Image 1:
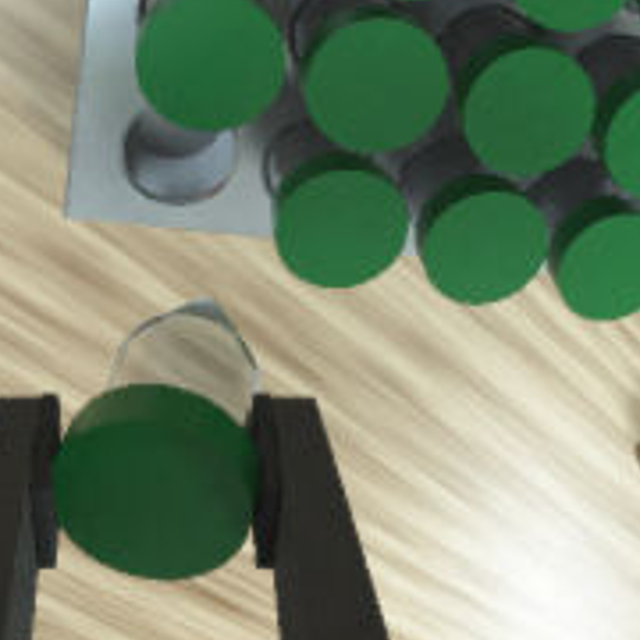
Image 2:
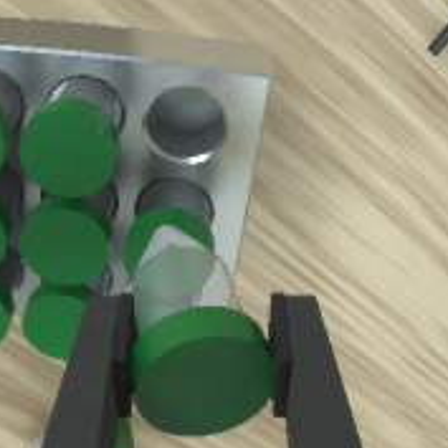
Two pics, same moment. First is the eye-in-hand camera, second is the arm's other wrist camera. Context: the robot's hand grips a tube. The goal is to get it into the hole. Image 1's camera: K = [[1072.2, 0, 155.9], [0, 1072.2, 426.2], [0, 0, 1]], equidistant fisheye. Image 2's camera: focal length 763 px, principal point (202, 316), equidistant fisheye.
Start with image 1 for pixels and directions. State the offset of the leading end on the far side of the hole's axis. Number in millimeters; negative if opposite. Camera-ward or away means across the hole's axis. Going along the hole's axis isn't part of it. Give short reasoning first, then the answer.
Image 1: leading end at (206, 312), hole at (179, 152)
Image 2: leading end at (166, 234), hole at (185, 125)
Let g be the gap along the axis, d the offset away from image 1's camera, and s the offset to the right in image 1
s ≈ 1.5 mm
In image 1 it looks 26.4 mm out along the axis: 0.43 g + 0.9 d - 0.01 s = 26.4
In image 2 it looks 25.5 mm out along the axis: 0.41 g - 0.88 d + 0.21 s = 25.5
Solving: g = 61.4 mm, d = 0.0 mm
=> 0.0

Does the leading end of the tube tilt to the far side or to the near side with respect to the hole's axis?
Far side

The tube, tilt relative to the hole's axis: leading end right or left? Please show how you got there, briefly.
Leading end at (206, 312)
30 mm back along its center line: (174, 418)
If it were straight, that would be at (220, 429)
The difference has a component of 43.9 px left
At about 7.07 px/mm, that's 43.9 / 7.07 = 6.2 mm
Its tail end leans asin(6.2 / 30) = 12° that way, so its leading end points right
=> Right
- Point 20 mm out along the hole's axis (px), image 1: (184, 195)
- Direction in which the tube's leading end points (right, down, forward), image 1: [0.19, -0.59, 0.79]
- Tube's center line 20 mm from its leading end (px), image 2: (180, 289)
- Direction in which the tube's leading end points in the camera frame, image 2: [-0.19, -0.66, 0.73]
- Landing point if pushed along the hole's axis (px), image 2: (180, 125)
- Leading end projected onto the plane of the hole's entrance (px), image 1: (186, 152)
